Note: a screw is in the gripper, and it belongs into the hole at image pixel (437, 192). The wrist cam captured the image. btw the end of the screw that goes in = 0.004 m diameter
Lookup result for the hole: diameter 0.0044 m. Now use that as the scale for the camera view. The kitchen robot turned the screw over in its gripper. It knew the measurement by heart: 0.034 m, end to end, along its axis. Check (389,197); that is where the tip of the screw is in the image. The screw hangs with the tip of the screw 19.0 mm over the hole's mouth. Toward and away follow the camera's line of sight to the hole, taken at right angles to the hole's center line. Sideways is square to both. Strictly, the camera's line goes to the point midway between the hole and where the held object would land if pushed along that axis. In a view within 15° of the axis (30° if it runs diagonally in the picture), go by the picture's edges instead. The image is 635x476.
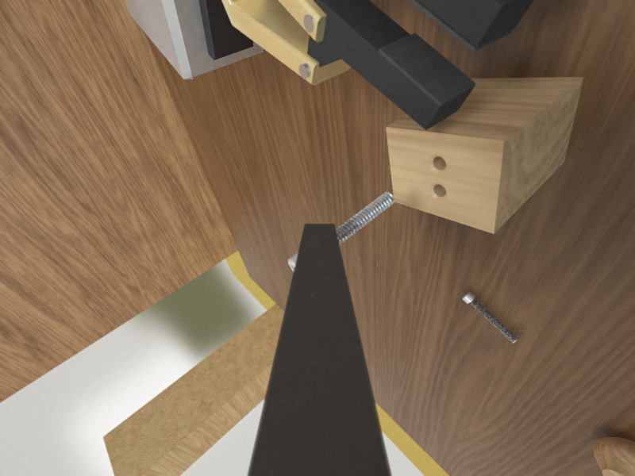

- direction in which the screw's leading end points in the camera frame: [0.77, -0.57, 0.30]
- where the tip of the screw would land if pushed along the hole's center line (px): (430,167)

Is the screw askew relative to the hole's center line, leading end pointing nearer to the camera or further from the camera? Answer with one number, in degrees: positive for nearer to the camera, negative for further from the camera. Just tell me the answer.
7.5

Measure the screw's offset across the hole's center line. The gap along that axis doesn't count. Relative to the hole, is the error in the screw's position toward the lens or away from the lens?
Toward the lens

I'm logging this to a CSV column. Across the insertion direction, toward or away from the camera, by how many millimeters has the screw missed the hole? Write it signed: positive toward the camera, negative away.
4
